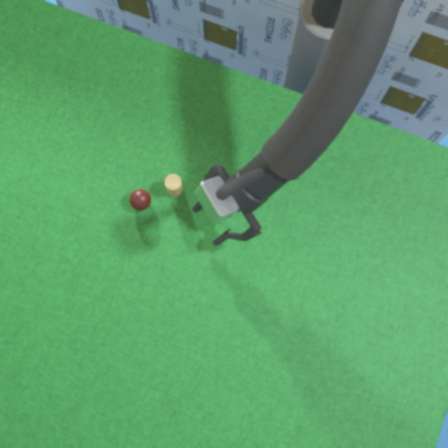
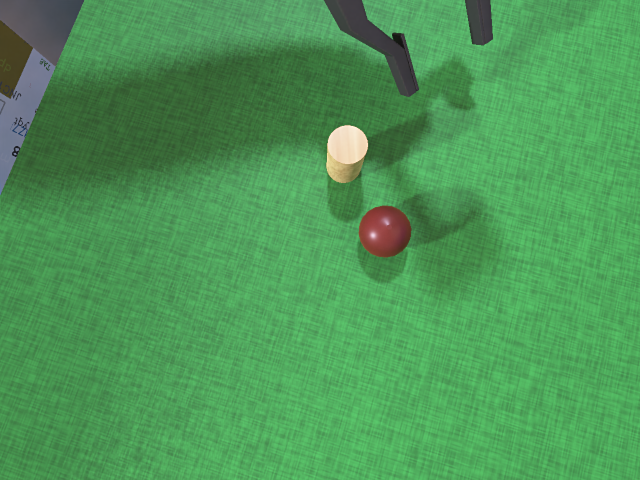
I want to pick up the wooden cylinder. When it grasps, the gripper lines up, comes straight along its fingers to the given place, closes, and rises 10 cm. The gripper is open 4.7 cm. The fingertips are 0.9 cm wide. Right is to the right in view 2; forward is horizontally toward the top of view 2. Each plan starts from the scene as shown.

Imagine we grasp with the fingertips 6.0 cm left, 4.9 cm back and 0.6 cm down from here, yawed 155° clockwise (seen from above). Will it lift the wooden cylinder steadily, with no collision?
Yes

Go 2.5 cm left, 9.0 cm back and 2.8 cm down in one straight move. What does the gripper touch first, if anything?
The wooden cylinder

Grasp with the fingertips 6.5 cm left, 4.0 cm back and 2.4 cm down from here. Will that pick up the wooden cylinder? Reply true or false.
false

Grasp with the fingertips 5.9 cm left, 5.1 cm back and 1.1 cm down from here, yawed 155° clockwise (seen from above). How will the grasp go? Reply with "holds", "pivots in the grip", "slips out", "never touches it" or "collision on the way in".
holds

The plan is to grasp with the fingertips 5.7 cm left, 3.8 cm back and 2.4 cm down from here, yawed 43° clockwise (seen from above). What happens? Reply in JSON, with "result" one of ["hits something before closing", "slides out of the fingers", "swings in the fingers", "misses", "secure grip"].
{"result": "slides out of the fingers"}

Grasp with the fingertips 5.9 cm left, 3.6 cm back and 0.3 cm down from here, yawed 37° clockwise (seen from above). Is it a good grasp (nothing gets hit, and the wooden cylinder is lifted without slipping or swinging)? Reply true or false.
false

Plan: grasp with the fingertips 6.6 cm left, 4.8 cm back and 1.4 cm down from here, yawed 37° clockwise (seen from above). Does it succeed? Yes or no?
Yes

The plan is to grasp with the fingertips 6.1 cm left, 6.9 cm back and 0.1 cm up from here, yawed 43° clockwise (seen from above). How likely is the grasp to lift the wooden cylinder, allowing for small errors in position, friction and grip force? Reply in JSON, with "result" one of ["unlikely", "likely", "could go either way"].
{"result": "unlikely"}

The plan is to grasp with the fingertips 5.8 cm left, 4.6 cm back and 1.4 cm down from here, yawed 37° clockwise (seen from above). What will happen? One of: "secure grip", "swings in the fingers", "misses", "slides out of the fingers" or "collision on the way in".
secure grip

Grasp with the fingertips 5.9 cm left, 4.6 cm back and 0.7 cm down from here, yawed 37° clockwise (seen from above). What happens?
It's held firmly, and lifts cleanly.

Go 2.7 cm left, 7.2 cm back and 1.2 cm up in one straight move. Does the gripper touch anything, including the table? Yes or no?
No

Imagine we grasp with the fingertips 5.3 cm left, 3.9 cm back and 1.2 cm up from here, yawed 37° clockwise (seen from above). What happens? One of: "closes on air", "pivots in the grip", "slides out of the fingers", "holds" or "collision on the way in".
closes on air

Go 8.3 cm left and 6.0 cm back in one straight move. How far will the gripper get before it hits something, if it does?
About 3.6 cm

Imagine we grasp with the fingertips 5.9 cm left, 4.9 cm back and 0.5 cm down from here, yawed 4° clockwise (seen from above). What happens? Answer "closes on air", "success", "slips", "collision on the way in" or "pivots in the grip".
success
